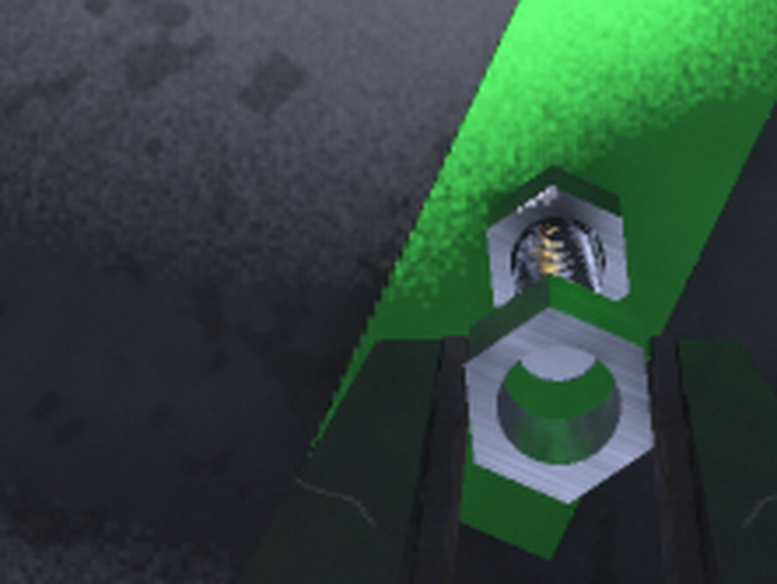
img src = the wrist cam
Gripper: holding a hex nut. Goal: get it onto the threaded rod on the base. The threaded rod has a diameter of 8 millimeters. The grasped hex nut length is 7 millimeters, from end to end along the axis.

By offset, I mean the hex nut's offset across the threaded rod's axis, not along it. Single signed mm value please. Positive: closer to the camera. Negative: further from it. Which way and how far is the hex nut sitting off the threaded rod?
3.0
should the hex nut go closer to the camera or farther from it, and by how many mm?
farther from the camera, 3.0 mm
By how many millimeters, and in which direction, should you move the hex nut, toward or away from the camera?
3.0 mm away from the camera
